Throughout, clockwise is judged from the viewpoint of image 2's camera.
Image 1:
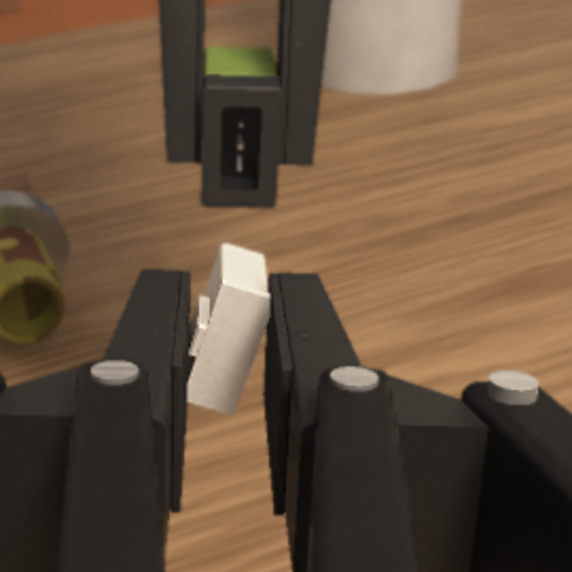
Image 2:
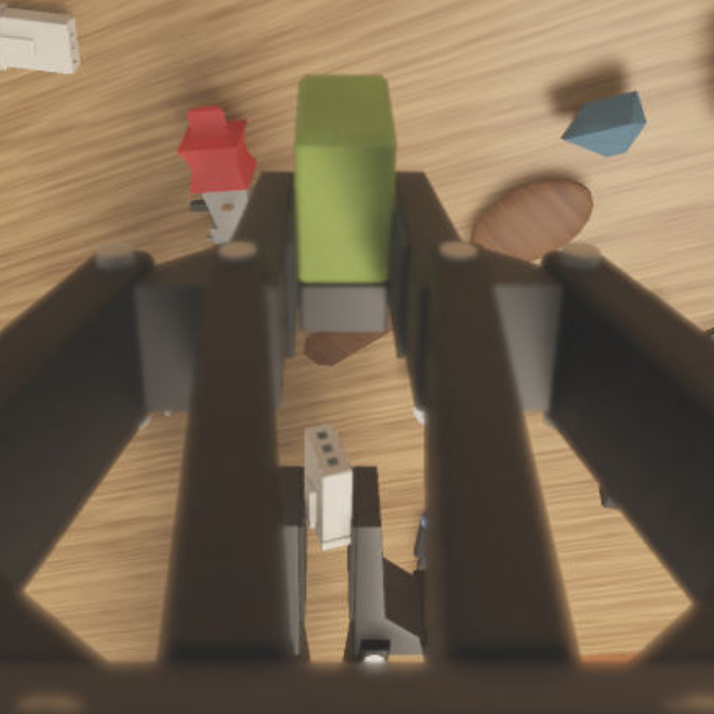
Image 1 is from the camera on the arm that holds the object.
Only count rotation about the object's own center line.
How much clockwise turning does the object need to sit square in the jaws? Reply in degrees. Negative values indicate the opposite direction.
+17
